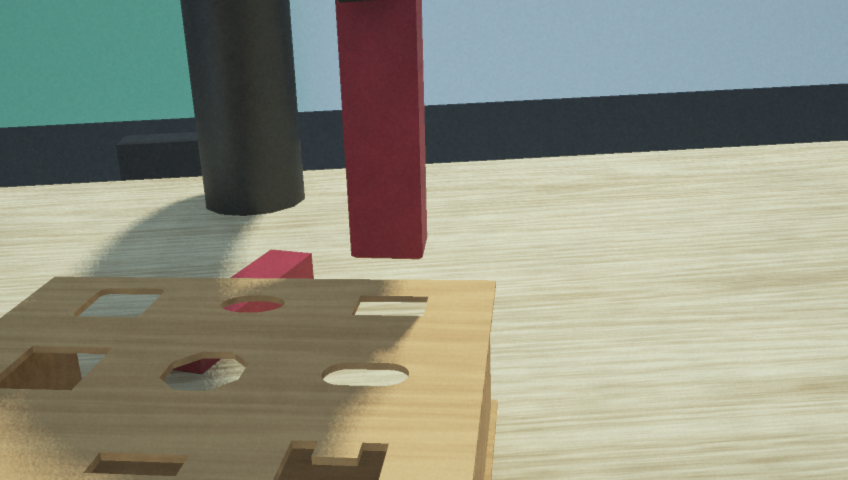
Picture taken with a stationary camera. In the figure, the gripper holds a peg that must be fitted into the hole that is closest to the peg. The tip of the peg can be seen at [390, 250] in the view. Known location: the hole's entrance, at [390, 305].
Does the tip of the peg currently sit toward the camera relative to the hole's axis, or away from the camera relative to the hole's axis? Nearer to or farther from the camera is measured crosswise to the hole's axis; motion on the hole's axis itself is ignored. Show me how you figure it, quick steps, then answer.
Tip at [390, 250], hole at [390, 305]
Gap along the axis ≈ 17.8 mm
Pushed straight in, it lands at [393, 303]
Its miss has a component of 1.8 px away from the camera
Scale that way ≈ 1.3 px/mm
Offset = 1.8 / 1.3 = 1.4 mm
Final answer: away
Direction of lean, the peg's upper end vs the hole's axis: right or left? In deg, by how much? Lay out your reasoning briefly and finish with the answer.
Tip at [390, 250]
50 mm back along its center line: [383, 90]
If it were straight, that would be at [380, 86]
The difference has a component of 2.2 px right
At about 3.52 px/mm, that's 2.2 / 3.52 = 0.6 mm
Its upper end leans asin(0.6 / 50) = 1° that way, so its tip points left
Final answer: right, 1°
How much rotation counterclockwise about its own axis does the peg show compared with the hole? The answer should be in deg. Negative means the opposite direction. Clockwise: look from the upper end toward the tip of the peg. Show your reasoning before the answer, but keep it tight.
Across its tip, its midline runs from [359, 249] to [421, 250]
Matched to the hole, that would run from [359, 249] to [421, 251]
So it's rolled about 1° counterclockwise
Final answer: 1
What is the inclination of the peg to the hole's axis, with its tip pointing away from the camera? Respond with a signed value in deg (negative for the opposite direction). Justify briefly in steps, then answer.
If it were straight, the peg would be seen about 70° from end-on
It's seen about 65° from end-on
Its upper end leans 70 - 65 = 5° toward the camera, so its tip points away from the camera
Final answer: 5
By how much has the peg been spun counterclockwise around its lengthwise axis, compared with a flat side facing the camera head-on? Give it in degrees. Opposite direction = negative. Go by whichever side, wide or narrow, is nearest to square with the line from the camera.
-9
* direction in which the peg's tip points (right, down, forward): [0.02, 0.91, 0.42]
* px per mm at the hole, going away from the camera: 1.3
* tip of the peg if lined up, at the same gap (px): [387, 251]
